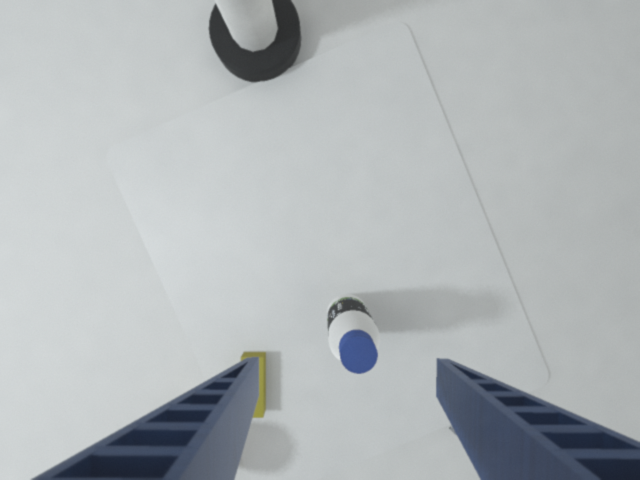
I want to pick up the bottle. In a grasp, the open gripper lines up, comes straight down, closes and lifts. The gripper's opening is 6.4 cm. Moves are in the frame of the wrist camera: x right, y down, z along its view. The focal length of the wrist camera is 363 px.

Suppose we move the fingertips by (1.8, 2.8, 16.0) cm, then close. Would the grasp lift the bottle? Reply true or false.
true
